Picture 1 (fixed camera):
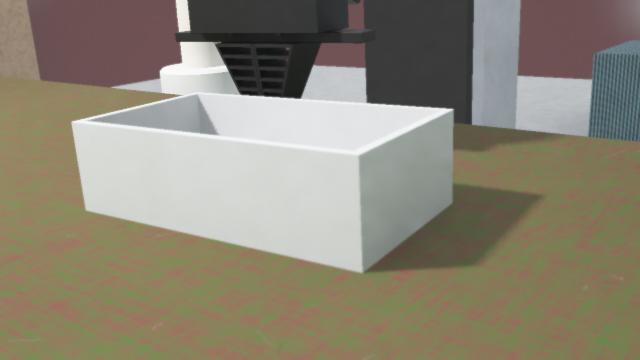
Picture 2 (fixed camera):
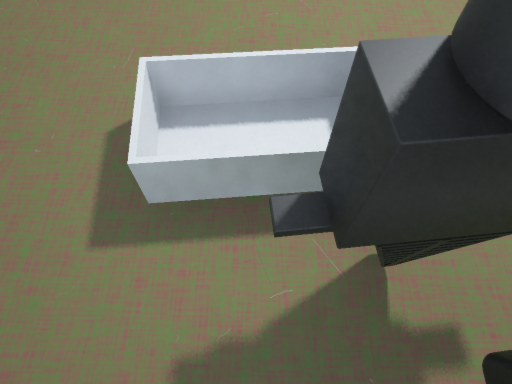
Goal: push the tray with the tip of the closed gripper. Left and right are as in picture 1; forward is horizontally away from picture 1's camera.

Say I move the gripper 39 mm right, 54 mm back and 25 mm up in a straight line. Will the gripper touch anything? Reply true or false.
false
